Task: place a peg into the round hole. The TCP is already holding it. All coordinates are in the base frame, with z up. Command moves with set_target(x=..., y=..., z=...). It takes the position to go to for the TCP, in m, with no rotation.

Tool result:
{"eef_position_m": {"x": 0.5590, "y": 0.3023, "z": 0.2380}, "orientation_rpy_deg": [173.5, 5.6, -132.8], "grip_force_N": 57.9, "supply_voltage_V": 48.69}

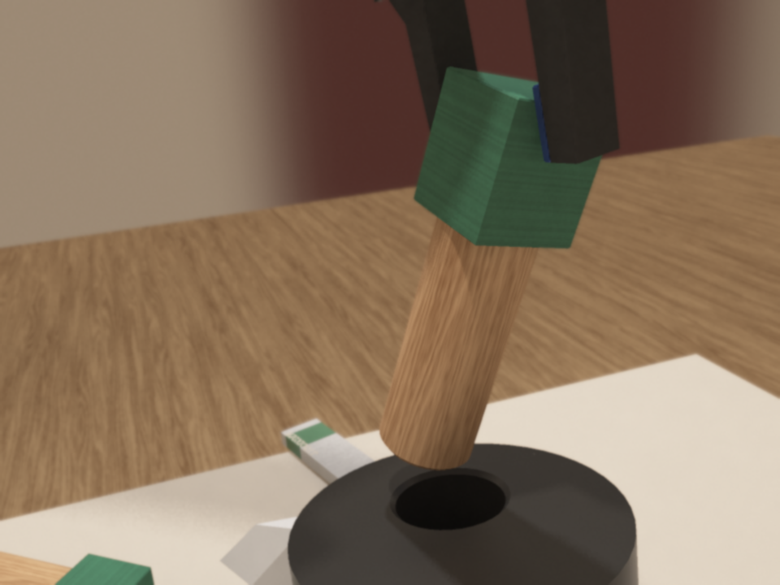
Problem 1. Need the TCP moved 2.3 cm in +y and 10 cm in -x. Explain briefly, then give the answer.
Now at {"x": 0.5590, "y": 0.3023, "z": 0.2380}
Move by {"x": -0.1000, "y": 0.0230, "z": 0.0000}
x: 0.5590 - 0.1000 = 0.4590
y: 0.3023 + 0.0230 = 0.3253
z: 0.2380 + 0.0000 = 0.2380
=> set_target(x=0.4590, y=0.3253, z=0.2380)
